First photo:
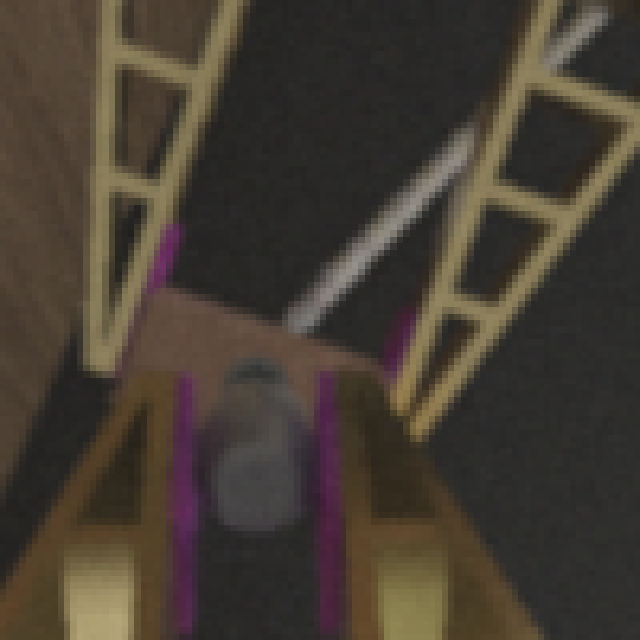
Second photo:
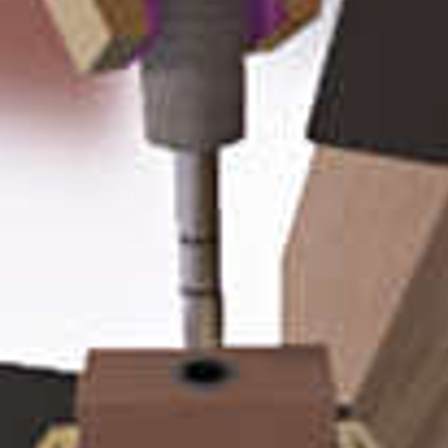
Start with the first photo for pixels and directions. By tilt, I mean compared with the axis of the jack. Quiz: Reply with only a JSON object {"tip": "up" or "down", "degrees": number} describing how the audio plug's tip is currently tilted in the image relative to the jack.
{"tip": "up", "degrees": 2}

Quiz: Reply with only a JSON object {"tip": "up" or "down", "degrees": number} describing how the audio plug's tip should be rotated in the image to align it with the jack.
{"tip": "down", "degrees": 2}

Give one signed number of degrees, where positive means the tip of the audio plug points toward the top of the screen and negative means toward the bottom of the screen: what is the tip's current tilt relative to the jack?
2
